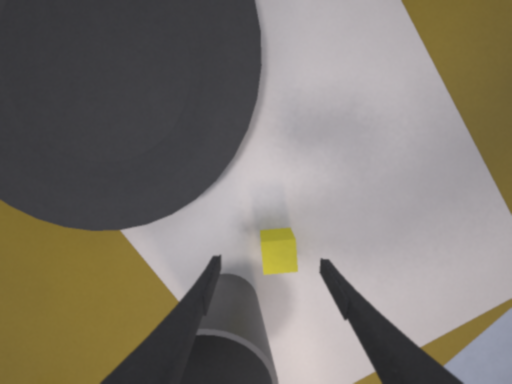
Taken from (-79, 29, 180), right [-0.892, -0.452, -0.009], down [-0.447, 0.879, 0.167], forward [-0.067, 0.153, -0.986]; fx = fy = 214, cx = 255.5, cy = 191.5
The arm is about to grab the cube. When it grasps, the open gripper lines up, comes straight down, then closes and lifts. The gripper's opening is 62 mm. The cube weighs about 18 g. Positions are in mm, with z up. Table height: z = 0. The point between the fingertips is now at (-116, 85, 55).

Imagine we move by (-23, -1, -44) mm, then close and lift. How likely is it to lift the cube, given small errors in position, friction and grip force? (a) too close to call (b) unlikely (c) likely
c
